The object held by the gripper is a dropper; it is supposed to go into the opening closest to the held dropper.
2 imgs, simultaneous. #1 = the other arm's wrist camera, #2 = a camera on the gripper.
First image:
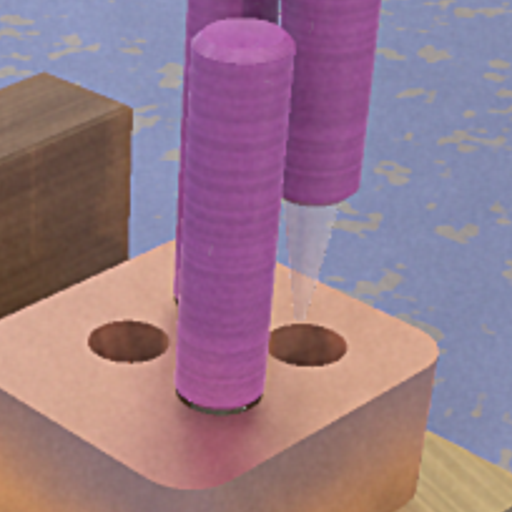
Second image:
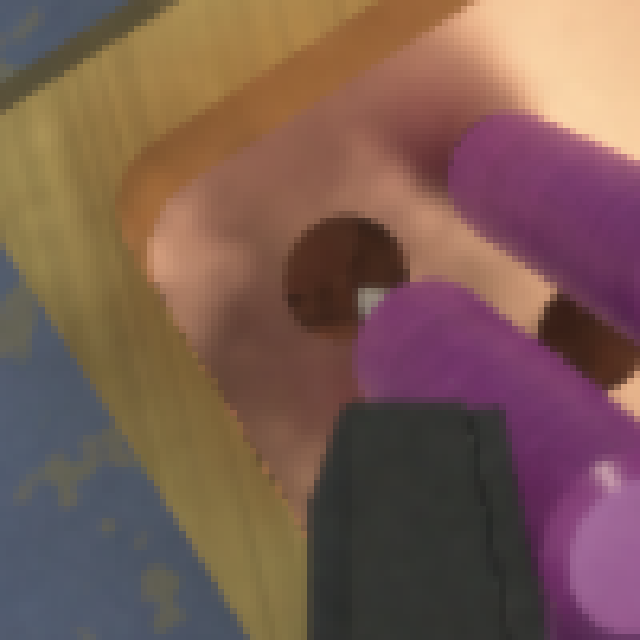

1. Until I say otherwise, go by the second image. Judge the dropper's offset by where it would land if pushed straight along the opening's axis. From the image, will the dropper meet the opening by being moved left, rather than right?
Yes

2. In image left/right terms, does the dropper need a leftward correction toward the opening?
Yes

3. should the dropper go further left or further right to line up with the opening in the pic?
further left
